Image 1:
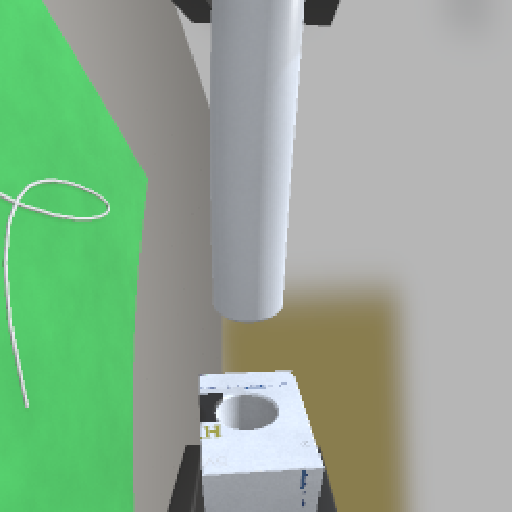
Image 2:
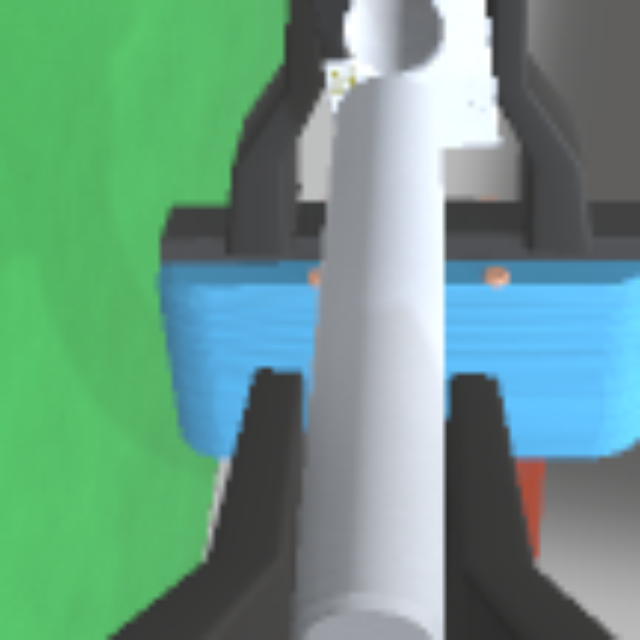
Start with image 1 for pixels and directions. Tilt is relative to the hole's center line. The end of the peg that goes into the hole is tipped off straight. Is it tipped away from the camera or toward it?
away
